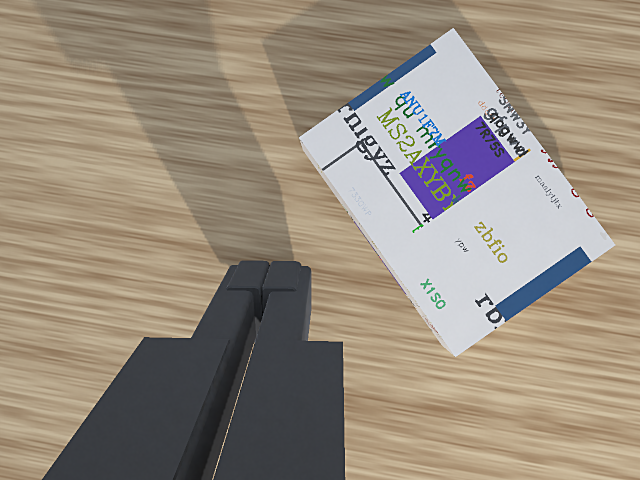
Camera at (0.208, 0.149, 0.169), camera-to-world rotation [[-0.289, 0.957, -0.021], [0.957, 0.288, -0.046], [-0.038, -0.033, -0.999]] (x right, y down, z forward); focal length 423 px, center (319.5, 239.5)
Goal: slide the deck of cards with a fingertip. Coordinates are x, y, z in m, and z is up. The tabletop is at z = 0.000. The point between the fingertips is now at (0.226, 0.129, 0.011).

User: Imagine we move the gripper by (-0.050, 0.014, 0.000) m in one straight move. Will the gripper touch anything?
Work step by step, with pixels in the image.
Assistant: Path of the gripper's tip: (271, 286) to (345, 169)
Height above the table: 0.011 m to 0.011 m
After 0.027 m, a finger hits the deck of cards at (348, 206).
Answer: Yes
